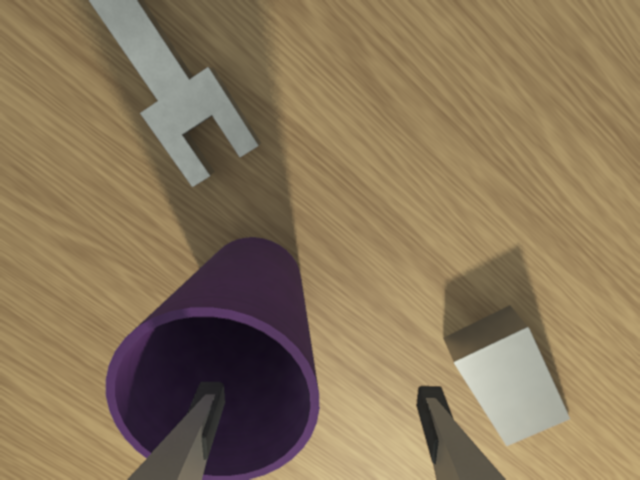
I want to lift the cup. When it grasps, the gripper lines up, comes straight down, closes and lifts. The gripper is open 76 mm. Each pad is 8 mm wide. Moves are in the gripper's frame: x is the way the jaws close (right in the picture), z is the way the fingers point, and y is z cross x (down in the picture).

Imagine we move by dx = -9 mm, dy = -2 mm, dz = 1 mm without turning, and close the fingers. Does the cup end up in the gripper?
Yes

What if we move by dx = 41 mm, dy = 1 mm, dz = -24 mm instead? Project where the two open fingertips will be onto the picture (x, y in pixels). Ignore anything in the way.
[327, 442] and [547, 446]

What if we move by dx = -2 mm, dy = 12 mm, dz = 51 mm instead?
[243, 346] and [392, 349]

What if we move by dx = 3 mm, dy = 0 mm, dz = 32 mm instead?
[245, 346] and [409, 349]

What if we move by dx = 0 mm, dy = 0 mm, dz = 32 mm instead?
[238, 347] and [402, 349]

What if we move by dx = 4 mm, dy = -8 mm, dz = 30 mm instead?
[245, 334] and [414, 336]

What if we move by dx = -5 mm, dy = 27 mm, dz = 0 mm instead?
[215, 445] and [398, 449]

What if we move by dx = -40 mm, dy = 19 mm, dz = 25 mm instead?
[152, 390] and [316, 393]
